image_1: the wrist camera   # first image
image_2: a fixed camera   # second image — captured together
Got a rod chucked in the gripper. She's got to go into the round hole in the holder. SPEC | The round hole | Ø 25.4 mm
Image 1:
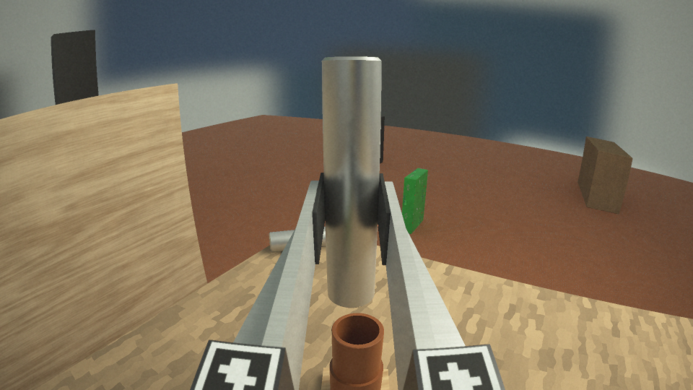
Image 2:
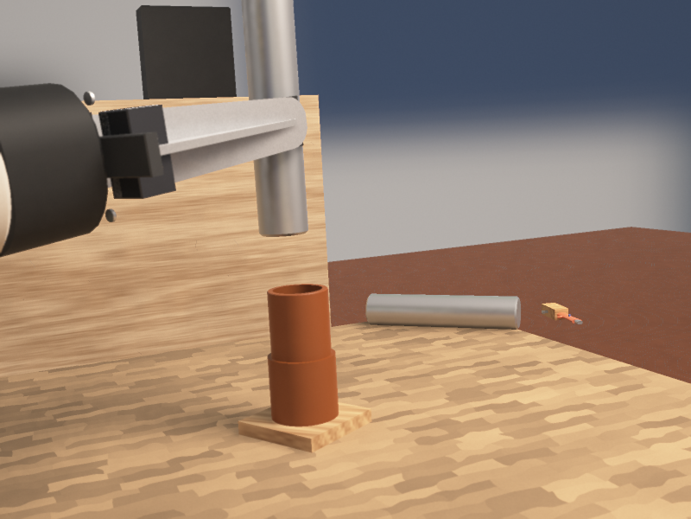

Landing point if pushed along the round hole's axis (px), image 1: (350, 332)
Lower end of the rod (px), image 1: (351, 294)
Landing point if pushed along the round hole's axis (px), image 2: (287, 289)
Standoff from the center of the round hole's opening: 28.2 mm
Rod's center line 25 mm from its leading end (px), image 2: (280, 184)
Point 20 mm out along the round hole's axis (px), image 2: (295, 250)
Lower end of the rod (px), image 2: (283, 234)
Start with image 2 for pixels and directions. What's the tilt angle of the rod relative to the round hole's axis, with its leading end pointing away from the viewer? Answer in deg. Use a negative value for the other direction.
-0.2
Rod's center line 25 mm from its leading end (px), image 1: (351, 255)
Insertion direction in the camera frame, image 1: [-0.01, 0.93, 0.36]
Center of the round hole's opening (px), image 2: (297, 289)
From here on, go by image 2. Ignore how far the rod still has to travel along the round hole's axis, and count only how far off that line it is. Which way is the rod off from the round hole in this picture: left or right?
left
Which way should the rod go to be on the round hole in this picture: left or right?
right
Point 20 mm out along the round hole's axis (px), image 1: (358, 303)
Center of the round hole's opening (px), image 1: (357, 329)
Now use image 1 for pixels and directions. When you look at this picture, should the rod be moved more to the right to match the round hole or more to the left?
right
